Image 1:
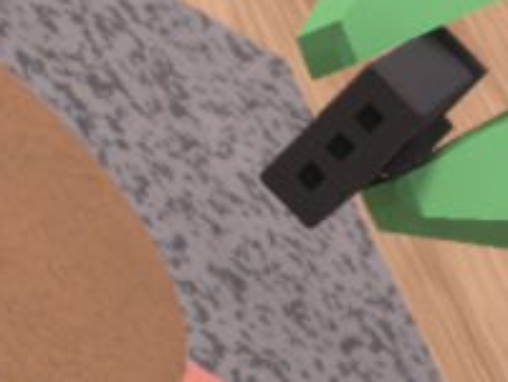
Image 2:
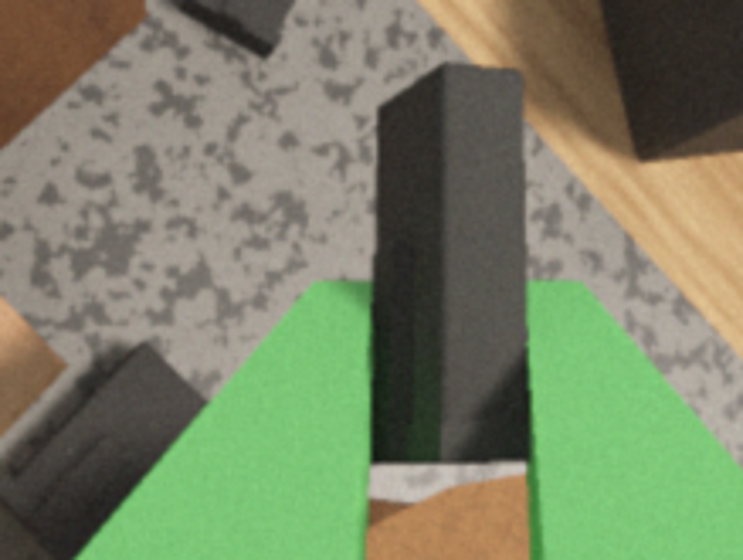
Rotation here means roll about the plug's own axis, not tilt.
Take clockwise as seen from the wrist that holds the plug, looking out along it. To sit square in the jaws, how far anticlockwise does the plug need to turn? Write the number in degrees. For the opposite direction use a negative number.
21.9
